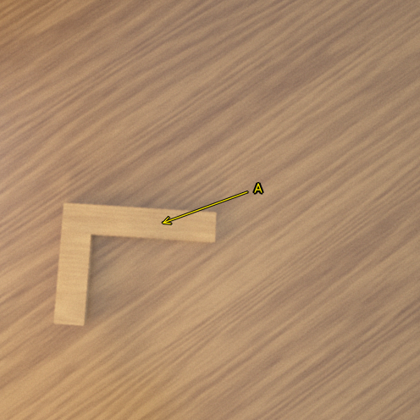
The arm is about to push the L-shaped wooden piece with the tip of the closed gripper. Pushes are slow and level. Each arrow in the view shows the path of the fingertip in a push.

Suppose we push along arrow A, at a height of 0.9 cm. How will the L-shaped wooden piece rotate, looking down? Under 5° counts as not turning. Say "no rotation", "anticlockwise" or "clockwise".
clockwise
